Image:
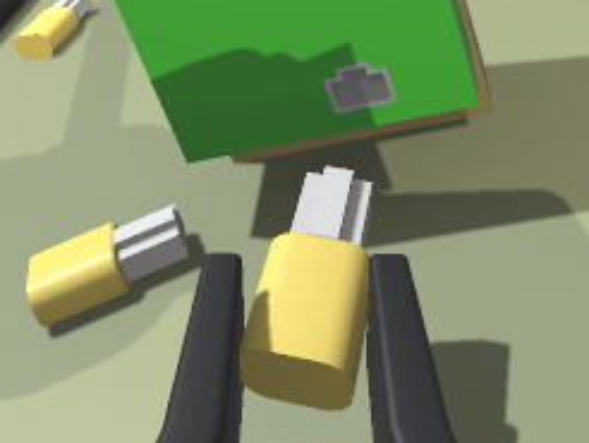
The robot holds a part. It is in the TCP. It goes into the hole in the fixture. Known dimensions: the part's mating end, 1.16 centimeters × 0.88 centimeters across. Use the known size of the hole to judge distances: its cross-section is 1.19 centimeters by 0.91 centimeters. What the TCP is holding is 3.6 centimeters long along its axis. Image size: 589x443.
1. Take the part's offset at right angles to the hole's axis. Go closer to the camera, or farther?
Farther.

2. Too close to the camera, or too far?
Too close.

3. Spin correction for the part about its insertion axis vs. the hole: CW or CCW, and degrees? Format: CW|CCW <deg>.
CCW 17.5

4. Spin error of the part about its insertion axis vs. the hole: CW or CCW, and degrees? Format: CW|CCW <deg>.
CW 17.5

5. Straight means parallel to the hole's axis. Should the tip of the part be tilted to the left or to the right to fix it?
The tip should be tilted to the left.

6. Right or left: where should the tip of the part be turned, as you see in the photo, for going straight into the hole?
left

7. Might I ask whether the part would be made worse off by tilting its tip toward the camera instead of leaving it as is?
Yes

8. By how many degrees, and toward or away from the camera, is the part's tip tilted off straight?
6.8 degrees, toward the camera.

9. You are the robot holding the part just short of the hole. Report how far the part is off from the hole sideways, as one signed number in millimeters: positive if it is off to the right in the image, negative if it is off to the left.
-2.8 mm

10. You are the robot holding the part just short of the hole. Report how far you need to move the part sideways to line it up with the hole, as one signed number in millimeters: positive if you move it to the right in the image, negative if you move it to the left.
+2.8 mm
